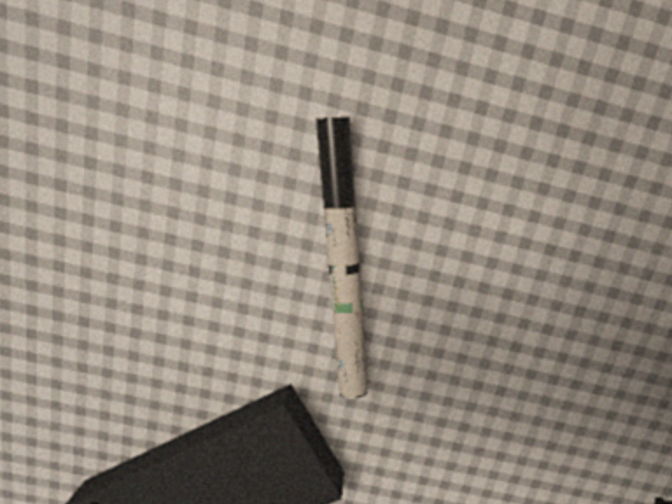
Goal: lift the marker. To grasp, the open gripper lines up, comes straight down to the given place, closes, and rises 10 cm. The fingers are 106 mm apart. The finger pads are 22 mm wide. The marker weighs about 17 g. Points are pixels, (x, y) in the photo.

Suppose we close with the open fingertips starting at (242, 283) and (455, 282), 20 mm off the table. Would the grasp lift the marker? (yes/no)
no
